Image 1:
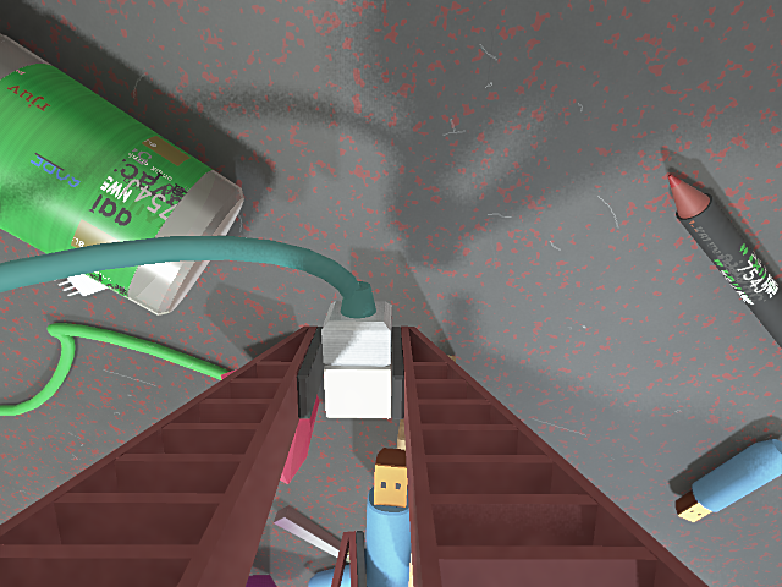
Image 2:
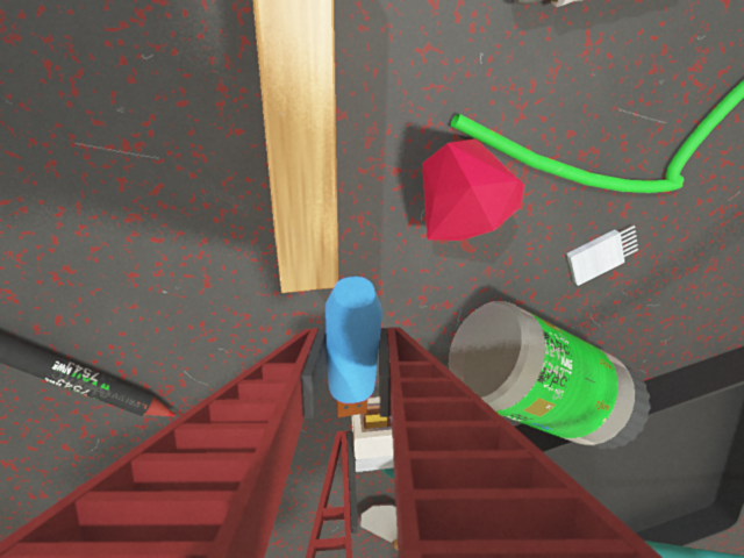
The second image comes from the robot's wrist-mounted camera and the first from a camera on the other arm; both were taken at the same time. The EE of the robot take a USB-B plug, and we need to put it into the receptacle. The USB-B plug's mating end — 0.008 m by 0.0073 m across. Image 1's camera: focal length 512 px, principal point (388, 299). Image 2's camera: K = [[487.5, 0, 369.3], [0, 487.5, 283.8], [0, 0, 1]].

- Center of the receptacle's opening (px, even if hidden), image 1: (360, 401)
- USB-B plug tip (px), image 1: (392, 456)
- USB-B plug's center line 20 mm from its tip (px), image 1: (389, 521)
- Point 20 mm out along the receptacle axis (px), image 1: (362, 467)
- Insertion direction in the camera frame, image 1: [0.00, -0.92, -0.39]
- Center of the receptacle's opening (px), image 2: (376, 416)
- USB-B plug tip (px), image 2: (350, 403)
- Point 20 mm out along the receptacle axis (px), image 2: (377, 381)
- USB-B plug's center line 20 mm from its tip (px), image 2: (351, 367)
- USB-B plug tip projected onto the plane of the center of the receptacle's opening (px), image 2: (351, 427)
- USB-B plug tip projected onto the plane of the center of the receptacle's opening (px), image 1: (393, 408)

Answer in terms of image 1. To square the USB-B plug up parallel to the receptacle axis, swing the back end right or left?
Right

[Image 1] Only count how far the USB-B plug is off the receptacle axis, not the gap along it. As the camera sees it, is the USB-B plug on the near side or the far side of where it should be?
the near side

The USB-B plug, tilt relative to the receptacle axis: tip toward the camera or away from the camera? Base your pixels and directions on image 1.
Away

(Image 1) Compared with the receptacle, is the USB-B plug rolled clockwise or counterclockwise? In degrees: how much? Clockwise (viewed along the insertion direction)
3.2° counterclockwise

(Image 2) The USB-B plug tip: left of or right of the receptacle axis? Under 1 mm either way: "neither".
Left

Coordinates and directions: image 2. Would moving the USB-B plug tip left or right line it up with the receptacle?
Right
